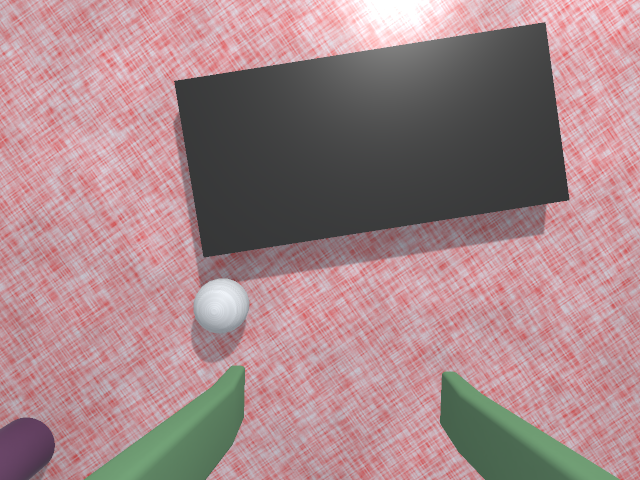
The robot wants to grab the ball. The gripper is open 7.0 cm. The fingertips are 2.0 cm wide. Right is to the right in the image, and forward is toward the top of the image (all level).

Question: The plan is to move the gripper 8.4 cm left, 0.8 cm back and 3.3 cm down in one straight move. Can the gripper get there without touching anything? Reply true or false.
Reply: true
